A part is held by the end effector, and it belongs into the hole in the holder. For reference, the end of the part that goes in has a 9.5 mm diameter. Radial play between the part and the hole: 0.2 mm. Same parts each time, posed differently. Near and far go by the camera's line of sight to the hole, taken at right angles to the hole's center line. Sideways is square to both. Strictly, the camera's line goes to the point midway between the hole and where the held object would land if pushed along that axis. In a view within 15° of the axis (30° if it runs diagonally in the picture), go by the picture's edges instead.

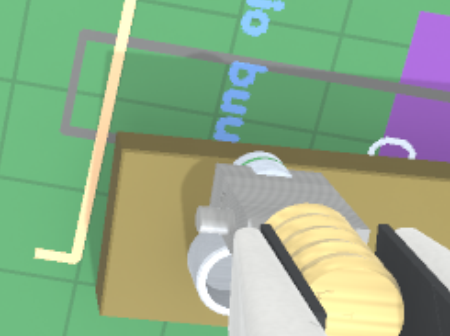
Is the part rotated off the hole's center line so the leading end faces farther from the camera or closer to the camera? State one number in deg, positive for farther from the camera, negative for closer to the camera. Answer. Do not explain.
0

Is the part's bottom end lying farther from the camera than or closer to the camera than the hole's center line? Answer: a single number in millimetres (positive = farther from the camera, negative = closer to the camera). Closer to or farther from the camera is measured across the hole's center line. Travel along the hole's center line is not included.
-15

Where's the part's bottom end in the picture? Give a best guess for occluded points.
(254, 176)

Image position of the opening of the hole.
(236, 281)

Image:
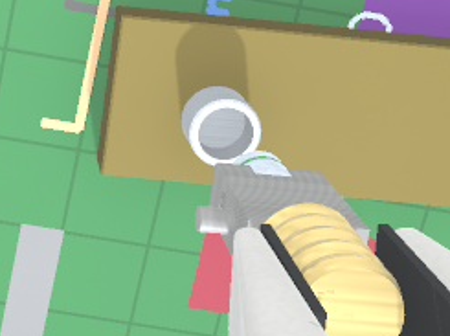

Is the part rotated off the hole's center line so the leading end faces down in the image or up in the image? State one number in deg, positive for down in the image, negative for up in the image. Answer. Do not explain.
0

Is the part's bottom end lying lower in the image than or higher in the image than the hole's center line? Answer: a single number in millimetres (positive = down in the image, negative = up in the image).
0

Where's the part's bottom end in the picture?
(253, 175)

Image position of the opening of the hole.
(225, 134)

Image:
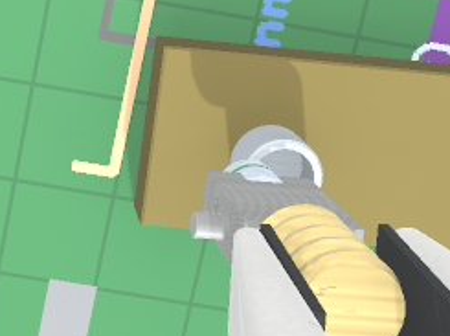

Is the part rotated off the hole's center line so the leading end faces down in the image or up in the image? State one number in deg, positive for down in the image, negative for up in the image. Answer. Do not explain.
0

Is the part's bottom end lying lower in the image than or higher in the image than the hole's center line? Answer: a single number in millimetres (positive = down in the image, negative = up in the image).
1

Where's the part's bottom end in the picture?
(243, 184)

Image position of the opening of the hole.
(283, 178)

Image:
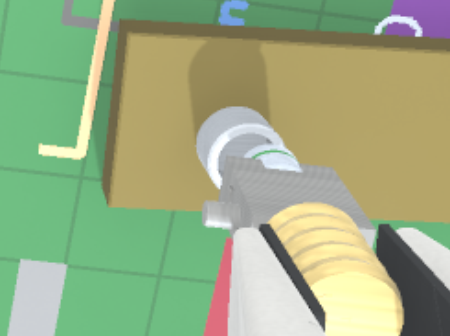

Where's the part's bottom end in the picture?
(265, 168)

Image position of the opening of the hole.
(248, 161)

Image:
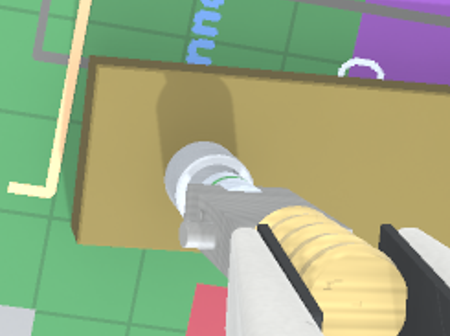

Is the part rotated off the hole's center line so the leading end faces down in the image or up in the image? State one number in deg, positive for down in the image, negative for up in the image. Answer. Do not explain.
2

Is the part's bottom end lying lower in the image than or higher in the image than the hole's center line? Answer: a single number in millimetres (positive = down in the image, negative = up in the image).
0

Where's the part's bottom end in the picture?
(219, 198)

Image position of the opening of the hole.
(215, 194)

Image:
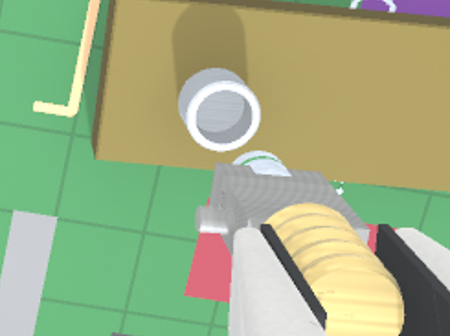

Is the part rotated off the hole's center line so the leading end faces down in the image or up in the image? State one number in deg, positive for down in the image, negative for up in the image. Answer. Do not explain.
1

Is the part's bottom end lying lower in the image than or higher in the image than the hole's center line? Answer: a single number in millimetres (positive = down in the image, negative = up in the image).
4

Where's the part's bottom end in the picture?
(253, 175)

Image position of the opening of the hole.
(224, 117)

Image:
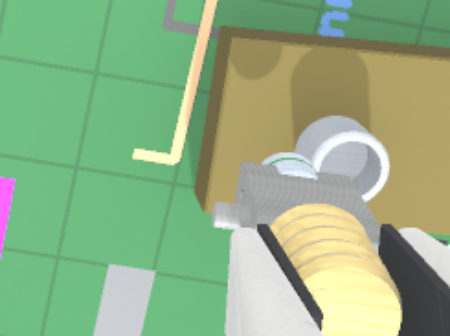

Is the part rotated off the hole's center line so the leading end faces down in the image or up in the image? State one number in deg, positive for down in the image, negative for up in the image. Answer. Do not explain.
0

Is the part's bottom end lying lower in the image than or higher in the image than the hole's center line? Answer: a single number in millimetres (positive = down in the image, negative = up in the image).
0

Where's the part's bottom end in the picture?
(284, 177)

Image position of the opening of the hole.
(350, 170)

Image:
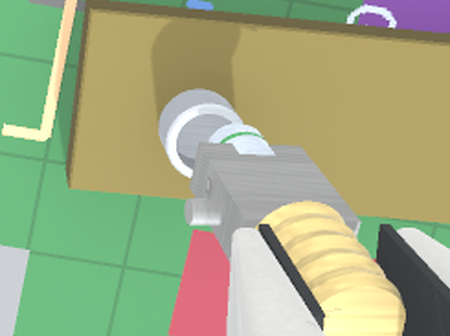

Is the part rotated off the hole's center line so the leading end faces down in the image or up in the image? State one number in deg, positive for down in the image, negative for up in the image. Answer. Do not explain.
-10

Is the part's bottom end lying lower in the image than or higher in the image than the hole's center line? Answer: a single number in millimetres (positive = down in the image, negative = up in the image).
0

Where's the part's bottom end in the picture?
(231, 146)

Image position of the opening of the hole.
(207, 143)
